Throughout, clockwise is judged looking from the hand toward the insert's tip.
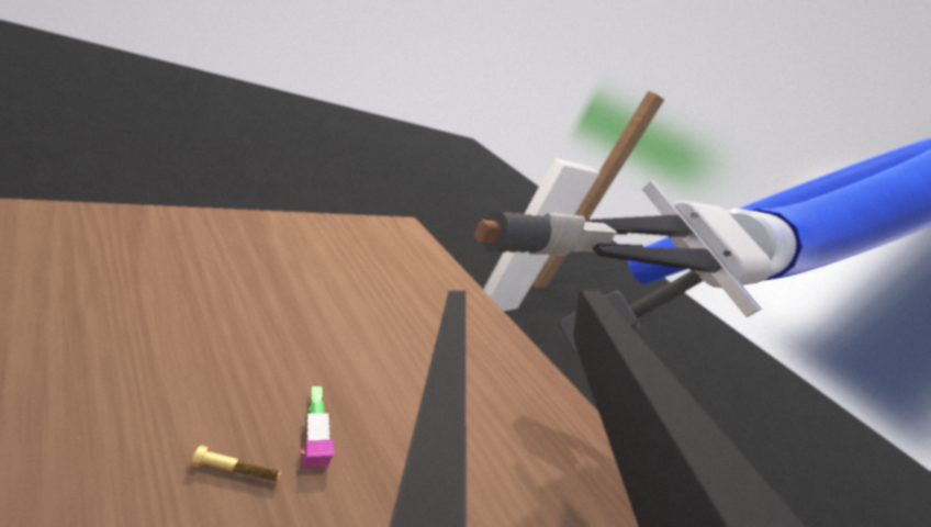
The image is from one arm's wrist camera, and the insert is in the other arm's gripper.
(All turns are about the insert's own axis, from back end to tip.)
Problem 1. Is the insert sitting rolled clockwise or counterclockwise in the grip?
clockwise
